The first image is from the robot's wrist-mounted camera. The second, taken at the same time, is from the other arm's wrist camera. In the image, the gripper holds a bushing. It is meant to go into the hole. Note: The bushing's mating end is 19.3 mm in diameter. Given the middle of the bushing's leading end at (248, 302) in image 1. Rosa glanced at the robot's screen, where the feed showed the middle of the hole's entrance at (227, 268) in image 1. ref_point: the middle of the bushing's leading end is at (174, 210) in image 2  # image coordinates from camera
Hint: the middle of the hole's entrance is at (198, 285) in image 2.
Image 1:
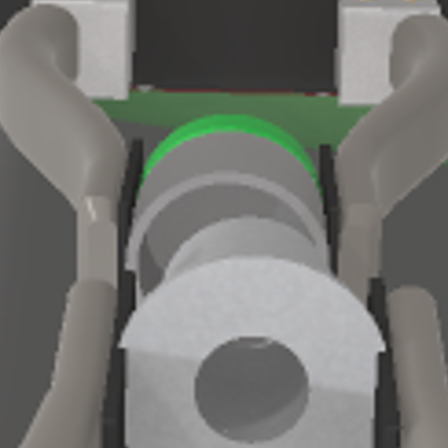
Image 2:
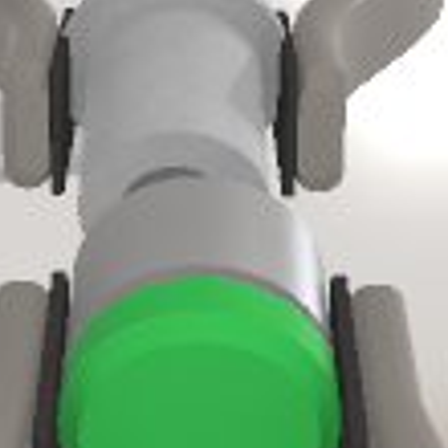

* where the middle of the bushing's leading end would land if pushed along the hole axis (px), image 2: (173, 275)
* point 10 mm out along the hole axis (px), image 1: (226, 303)
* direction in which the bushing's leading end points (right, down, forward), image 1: [0.02, -0.05, 1.00]
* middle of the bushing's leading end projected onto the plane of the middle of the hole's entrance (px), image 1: (248, 260)
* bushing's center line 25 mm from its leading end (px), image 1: (251, 381)
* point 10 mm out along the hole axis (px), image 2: (198, 230)
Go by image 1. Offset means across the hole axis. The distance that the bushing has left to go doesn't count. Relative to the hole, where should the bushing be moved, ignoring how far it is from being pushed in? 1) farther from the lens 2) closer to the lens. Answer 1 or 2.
1
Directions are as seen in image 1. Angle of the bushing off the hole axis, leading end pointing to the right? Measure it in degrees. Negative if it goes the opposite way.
-0.7
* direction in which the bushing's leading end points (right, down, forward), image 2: [-0.01, 0.43, -0.90]
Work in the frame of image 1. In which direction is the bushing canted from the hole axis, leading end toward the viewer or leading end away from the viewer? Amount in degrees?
away, 6.4°
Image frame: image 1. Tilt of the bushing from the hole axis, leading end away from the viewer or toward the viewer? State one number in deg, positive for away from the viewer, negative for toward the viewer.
6.4
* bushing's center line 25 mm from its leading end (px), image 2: (174, 75)
